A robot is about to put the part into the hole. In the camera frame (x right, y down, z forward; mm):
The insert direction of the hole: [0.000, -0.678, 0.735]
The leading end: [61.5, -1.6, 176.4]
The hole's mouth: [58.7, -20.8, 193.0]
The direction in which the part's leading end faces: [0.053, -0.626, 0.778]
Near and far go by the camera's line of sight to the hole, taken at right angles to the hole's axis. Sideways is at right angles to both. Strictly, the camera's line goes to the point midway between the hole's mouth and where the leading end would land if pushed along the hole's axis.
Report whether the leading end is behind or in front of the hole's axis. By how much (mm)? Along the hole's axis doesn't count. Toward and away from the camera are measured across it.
behind, 3.8 mm
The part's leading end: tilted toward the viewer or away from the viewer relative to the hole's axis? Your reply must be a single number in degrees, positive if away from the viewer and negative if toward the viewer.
5
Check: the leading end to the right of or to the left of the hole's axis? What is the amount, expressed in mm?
right, 1.1 mm
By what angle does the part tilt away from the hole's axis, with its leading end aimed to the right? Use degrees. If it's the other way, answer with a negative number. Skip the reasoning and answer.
1
